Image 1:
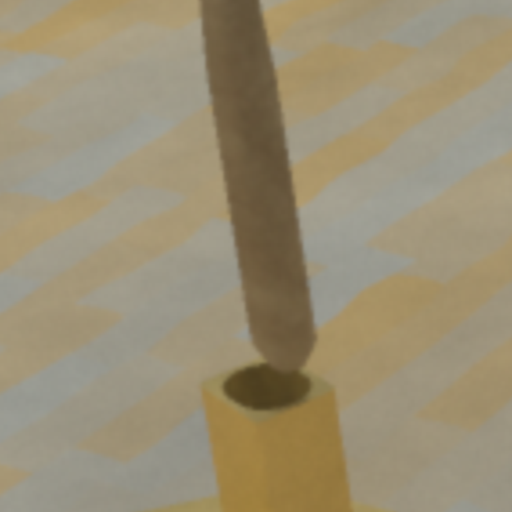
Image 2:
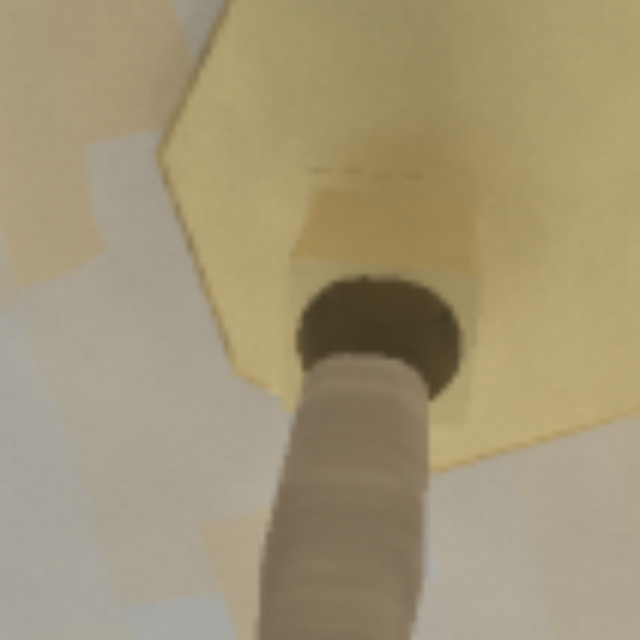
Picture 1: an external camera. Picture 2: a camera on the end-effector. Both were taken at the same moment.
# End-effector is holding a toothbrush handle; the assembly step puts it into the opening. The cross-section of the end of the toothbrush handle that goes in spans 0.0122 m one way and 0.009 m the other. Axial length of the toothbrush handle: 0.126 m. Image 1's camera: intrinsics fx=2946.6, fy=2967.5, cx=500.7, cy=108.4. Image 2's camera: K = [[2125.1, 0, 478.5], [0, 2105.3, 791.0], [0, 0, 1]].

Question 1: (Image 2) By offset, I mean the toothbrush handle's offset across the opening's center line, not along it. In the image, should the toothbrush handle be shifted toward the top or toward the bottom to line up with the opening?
Toward the top
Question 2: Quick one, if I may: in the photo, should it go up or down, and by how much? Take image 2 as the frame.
Up, 3.8 mm
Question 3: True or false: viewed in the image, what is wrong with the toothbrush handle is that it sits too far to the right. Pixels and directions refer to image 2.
False
